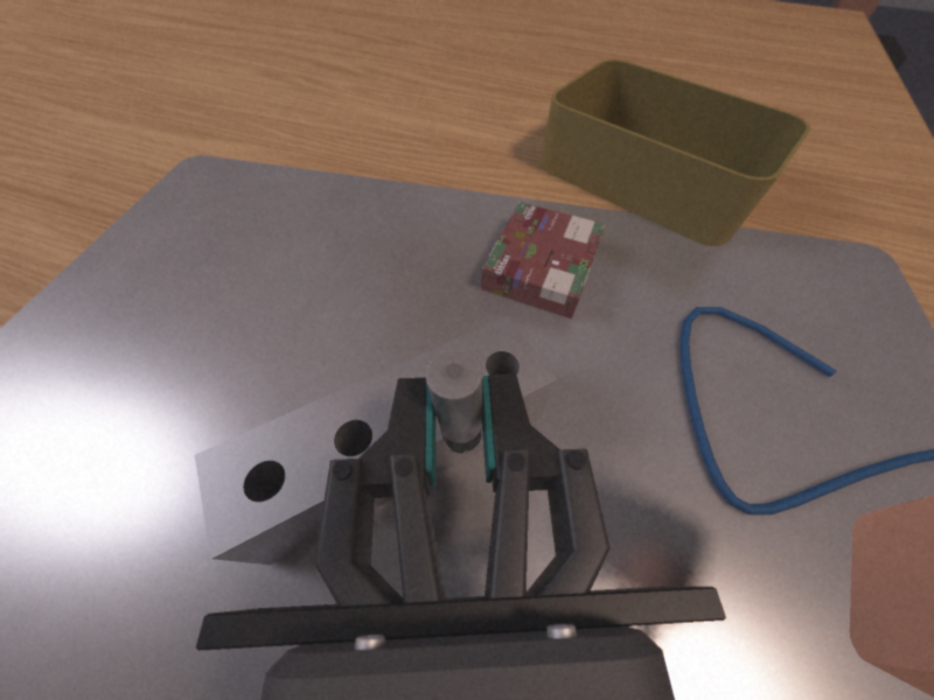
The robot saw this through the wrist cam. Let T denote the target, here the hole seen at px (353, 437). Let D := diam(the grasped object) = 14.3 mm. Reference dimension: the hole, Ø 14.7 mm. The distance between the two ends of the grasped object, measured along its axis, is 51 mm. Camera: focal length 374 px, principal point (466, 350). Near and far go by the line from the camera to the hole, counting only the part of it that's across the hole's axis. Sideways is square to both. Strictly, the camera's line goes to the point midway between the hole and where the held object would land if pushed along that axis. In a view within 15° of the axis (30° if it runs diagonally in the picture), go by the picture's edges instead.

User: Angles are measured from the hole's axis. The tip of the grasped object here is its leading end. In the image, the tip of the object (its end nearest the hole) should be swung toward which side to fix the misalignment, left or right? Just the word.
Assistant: left

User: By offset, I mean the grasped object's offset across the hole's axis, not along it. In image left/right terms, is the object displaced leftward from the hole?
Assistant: No

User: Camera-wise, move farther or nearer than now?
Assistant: Farther

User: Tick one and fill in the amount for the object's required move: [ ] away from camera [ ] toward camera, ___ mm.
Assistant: Away from camera, 18.6 mm

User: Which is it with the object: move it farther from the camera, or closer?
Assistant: Move it farther from the camera, 18.6 mm.
